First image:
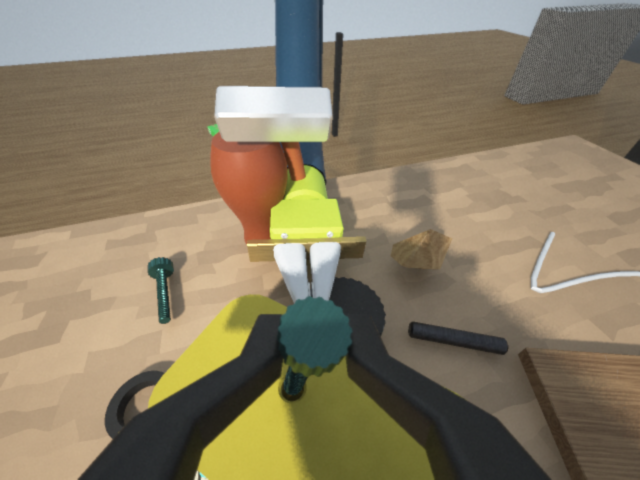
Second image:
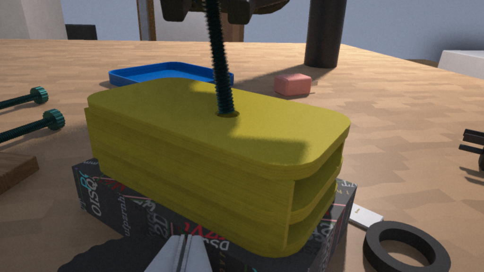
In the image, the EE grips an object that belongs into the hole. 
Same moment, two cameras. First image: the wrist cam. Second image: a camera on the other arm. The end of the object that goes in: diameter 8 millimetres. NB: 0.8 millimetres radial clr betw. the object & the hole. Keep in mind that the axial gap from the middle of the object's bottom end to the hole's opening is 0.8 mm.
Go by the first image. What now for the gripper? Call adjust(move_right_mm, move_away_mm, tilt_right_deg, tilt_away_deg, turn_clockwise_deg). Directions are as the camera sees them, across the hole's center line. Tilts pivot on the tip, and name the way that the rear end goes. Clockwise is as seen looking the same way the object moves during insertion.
adjust(-0.4, -0.7, -8, 7, 0)
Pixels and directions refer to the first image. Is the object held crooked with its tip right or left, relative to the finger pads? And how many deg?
Left, 9°
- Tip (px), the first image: (292, 385)
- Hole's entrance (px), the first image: (292, 387)
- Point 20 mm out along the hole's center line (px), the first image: (289, 368)
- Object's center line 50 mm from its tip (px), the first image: (312, 339)
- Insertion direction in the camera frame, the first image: [0.00, 0.70, 0.71]
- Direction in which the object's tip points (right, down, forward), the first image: [-0.16, 0.63, 0.76]
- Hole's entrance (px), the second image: (227, 113)
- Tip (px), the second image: (226, 112)
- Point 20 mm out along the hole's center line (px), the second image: (228, 70)
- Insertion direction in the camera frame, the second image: [-0.04, 0.91, 0.42]
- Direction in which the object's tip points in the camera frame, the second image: [0.12, 0.94, 0.33]
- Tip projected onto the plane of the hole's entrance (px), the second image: (226, 113)
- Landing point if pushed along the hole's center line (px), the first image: (293, 385)
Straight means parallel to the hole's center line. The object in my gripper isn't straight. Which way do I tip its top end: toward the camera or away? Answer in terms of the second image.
Toward the camera.
